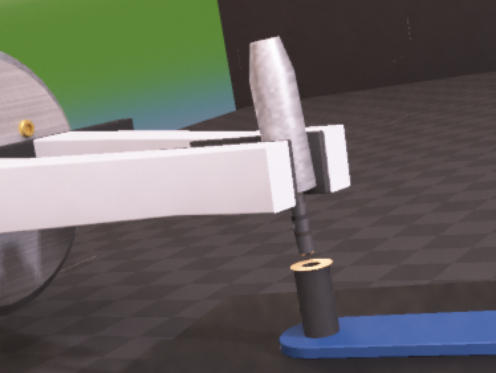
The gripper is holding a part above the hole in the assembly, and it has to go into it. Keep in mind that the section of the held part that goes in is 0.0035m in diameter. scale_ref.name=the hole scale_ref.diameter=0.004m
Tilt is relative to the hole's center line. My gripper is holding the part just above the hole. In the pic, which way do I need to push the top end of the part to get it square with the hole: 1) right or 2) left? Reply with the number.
1
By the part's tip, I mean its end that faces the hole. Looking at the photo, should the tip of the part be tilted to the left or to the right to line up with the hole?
To the left.
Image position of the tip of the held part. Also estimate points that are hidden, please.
(307, 253)
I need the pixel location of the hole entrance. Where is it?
(311, 264)
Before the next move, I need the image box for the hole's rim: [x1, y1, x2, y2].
[301, 261, 320, 267]
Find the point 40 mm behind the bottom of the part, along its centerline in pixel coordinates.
(269, 62)
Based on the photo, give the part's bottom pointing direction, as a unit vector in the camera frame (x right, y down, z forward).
[0.23, 0.94, 0.27]
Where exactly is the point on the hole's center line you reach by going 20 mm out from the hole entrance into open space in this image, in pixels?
(296, 170)
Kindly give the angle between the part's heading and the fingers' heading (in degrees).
88°
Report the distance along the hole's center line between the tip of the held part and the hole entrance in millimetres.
2.2 mm
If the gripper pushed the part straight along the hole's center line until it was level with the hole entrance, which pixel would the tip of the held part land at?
(308, 263)
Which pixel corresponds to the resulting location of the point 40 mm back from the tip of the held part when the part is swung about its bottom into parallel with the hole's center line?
(276, 61)
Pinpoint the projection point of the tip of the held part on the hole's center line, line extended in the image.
(309, 254)
